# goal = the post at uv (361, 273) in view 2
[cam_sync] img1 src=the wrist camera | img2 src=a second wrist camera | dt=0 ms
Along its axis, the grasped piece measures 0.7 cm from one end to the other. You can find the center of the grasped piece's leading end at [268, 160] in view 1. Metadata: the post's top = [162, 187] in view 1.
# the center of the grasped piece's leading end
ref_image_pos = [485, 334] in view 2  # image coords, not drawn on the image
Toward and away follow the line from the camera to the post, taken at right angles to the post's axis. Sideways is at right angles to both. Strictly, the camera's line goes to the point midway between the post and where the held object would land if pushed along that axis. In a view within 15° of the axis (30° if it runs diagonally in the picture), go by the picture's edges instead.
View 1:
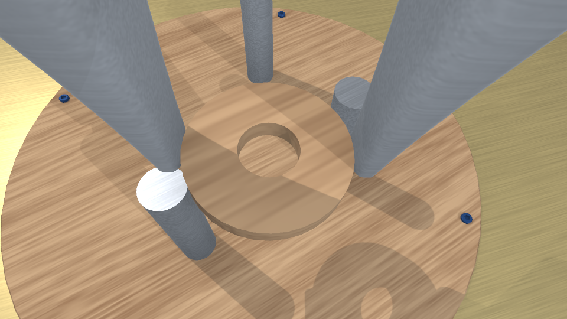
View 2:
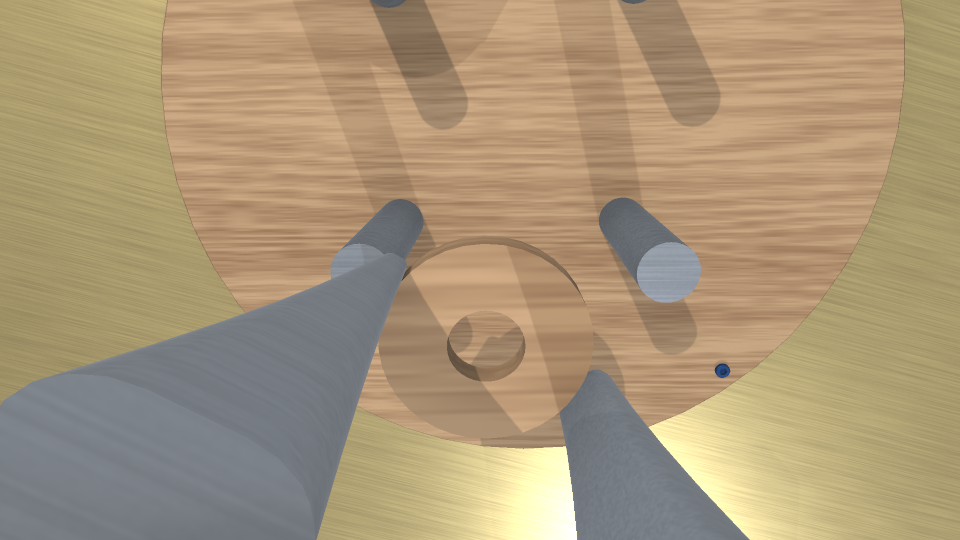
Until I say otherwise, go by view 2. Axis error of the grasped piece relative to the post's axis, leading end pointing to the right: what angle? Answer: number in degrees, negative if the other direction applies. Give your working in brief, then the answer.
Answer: Leading end at [485, 334]
10 mm back along its center line: [486, 353]
If it were straight, that would be at [484, 352]
The difference has a component of 1.9 px to the right
At about 4.53 px/mm, that's 1.9 / 4.53 = 0.4 mm
Its rear end leans asin(0.4 / 10) = 2° that way, so its leading end points to the left
=> -2

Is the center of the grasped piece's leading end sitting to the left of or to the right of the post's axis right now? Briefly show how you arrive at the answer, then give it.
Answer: Leading end at [485, 334], post at [361, 273]
Gap along the axis ≈ 8.0 mm
Pushed straight on, it lands at [486, 321]
Its miss has a component of 134.1 px to the right
Scale that way ≈ 4.08 px/mm
Offset = 134.1 / 4.08 = 32.9 mm
=> Right

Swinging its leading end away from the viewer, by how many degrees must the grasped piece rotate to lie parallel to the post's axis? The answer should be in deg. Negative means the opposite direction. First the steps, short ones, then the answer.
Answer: Leading end at [485, 334]
10 mm back along its center line: [486, 353]
If it were straight, that would be at [484, 352]
The difference has a component of 0.8 px away from the viewer
At about 4.2 px/mm, that's 0.8 / 4.2 = 0.2 mm
Its rear end leans asin(0.2 / 10) = 1° that way, so its leading end points toward the viewer
=> 1
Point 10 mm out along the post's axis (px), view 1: [152, 172]
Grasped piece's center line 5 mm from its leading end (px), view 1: [268, 151]
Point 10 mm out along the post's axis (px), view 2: [351, 287]
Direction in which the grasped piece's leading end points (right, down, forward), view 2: [-0.01, -0.33, 0.95]
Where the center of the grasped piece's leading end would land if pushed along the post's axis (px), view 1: [268, 172]
